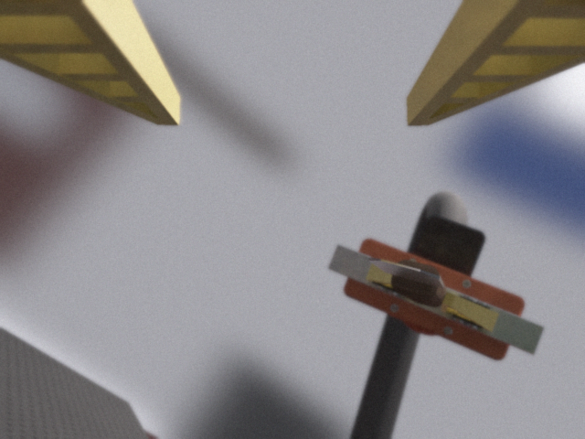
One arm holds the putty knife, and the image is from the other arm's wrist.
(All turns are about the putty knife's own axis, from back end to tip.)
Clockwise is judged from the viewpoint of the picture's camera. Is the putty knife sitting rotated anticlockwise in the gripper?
yes
